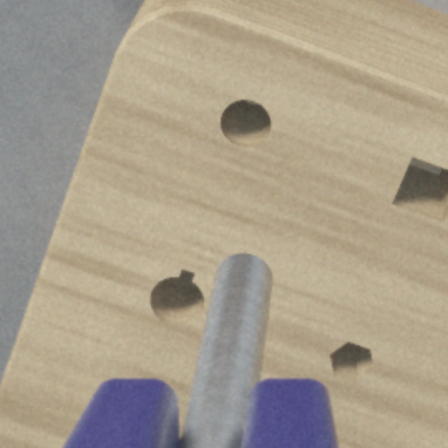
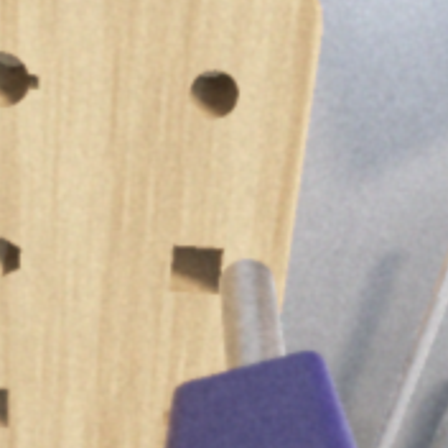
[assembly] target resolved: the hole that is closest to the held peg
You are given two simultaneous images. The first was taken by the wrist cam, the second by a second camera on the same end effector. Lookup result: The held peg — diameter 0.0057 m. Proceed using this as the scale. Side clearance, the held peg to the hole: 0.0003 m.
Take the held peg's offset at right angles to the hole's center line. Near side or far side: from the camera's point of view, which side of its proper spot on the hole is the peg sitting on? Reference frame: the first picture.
Near side
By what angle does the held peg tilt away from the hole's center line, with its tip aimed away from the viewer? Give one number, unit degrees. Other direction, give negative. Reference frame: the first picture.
0
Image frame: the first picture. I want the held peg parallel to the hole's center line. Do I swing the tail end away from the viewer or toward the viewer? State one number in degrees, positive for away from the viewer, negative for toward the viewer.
0
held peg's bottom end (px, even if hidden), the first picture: (244, 277)
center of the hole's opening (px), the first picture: (245, 123)
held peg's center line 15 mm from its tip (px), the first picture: (231, 356)
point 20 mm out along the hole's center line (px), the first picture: (228, 188)
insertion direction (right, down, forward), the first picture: [0.02, -0.34, 0.94]
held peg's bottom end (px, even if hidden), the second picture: (246, 281)
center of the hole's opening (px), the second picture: (213, 94)
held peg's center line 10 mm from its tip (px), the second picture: (252, 331)
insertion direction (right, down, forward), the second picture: [0.01, -0.60, 0.80]
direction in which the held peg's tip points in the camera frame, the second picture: [0.00, -0.62, 0.79]
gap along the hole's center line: 4.28 cm
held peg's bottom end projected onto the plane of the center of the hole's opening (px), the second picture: (227, 122)
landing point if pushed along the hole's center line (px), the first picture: (277, 118)
